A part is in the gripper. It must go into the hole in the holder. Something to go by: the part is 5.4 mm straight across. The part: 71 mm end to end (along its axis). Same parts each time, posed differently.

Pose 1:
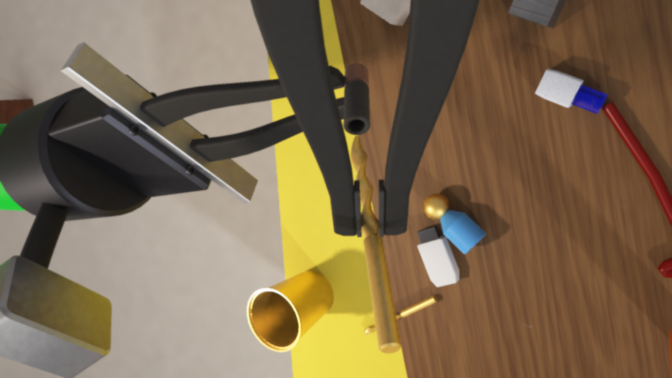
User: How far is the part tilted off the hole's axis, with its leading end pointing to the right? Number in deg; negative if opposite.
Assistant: -6

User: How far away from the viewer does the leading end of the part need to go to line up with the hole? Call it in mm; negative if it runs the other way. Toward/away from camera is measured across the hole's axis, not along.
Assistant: -3.9

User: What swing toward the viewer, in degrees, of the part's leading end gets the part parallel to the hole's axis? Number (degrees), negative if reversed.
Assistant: 0

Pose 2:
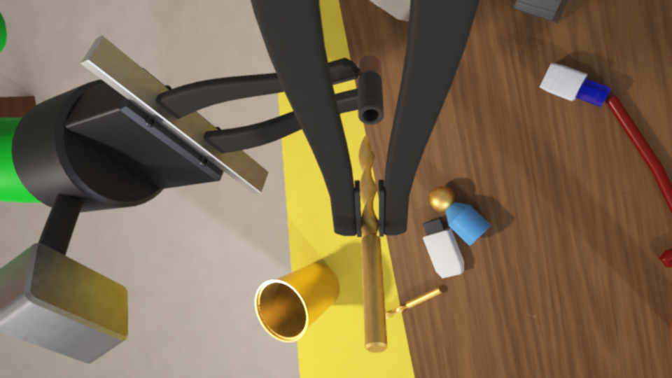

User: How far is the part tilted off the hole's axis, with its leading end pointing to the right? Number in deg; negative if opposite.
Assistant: -1

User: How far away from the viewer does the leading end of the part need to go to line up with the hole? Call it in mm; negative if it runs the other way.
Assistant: -2.5

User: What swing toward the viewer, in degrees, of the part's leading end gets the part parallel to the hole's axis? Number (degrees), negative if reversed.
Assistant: 2

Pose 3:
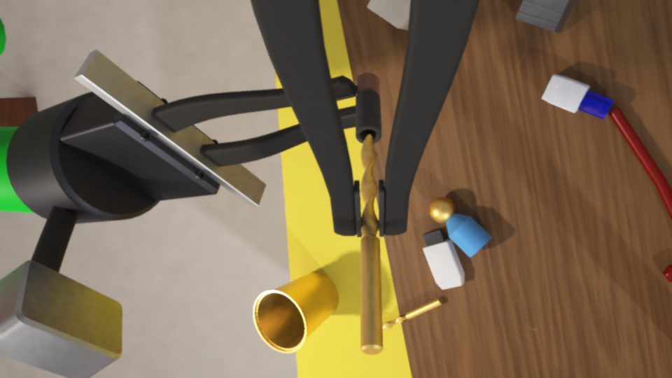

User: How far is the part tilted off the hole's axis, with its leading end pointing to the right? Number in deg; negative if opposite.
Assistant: 0

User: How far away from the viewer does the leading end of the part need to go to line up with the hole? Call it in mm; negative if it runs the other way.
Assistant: 0.0

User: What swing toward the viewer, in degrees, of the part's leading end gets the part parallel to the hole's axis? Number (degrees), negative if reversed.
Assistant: 0

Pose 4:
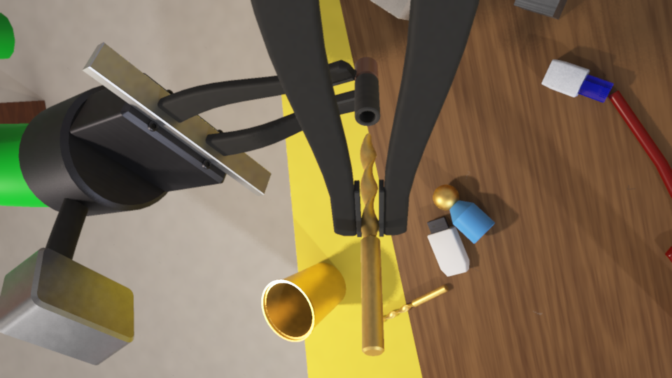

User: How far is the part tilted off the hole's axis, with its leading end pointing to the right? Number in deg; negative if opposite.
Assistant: 0

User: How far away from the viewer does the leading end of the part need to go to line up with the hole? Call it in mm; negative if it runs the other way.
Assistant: 0.0

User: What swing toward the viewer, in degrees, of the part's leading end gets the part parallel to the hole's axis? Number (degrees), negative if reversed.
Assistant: -1

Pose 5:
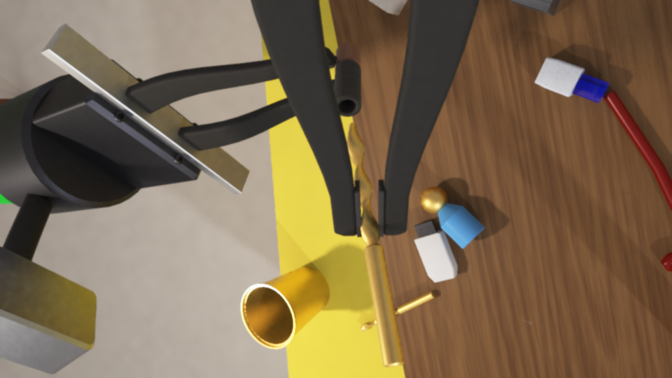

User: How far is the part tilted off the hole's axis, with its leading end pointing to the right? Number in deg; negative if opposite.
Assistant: -9

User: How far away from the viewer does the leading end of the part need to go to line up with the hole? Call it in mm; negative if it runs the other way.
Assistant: -3.8

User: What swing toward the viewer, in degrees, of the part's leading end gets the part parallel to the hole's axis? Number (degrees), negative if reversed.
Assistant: -17

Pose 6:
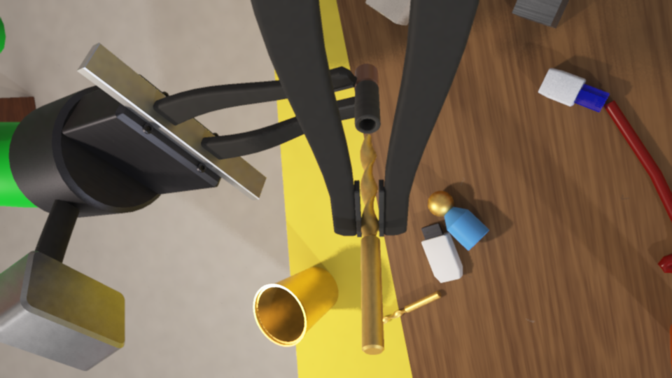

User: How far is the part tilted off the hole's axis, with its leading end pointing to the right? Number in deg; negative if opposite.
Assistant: 0

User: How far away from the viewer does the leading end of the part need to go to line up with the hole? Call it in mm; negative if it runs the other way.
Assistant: 0.0

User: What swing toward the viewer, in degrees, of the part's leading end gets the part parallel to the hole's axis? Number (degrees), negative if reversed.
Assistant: 0

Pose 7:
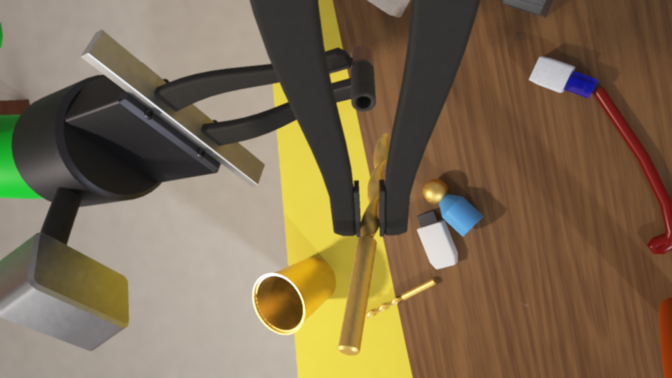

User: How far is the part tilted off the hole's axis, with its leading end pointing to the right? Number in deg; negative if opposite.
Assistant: 10

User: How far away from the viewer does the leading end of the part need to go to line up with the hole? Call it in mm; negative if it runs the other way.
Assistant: 0.5

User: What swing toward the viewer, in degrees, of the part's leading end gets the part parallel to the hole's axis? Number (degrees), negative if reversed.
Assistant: -2

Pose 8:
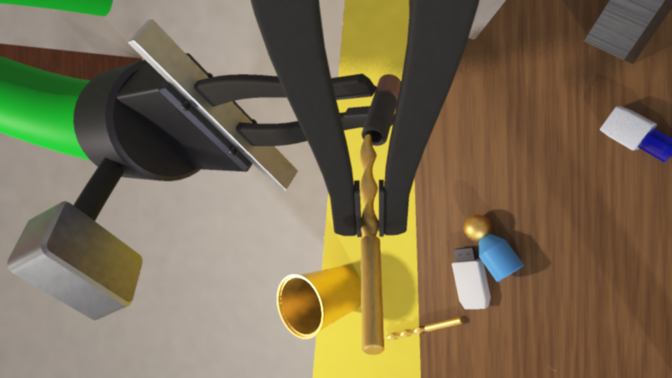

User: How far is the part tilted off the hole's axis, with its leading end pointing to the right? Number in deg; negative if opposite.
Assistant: -13

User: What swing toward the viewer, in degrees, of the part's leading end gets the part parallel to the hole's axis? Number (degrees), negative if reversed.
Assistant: 3
